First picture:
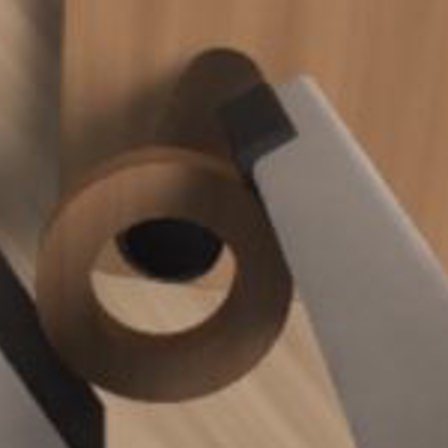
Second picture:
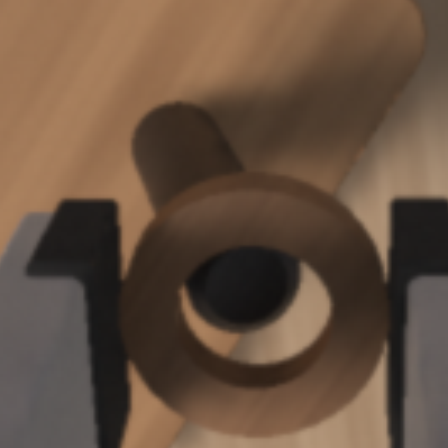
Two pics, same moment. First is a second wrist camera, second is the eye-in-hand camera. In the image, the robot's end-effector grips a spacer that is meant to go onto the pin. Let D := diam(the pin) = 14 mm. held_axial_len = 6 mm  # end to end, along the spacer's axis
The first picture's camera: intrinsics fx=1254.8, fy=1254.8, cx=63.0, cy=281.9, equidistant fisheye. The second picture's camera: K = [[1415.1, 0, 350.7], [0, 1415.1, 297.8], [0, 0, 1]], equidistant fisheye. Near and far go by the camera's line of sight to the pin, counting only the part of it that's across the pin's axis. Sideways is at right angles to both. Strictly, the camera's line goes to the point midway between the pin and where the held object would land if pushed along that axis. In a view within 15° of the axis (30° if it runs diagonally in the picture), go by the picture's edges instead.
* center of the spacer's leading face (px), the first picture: (162, 267)
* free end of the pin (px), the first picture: (165, 241)
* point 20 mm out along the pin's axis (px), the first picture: (134, 325)
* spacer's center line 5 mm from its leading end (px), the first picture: (164, 283)
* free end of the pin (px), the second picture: (247, 286)
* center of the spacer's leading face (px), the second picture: (256, 295)
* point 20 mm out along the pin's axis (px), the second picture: (285, 360)
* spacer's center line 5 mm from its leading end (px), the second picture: (254, 313)
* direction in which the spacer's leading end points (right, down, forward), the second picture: [-0.02, -0.40, 0.92]
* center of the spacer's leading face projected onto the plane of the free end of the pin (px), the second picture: (247, 278)
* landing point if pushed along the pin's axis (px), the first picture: (169, 248)
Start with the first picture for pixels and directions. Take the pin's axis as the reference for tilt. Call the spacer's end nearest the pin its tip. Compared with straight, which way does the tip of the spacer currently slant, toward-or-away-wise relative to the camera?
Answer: Away from the camera
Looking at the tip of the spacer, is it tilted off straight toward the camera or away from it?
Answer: Away
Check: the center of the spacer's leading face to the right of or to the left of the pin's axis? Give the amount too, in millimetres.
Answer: right, 1 mm
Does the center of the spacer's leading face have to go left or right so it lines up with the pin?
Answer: left
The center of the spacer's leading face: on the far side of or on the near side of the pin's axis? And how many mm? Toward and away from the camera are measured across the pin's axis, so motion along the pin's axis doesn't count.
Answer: far side, 1 mm
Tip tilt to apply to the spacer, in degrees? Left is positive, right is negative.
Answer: -10°
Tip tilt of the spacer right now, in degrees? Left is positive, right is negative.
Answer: +10°
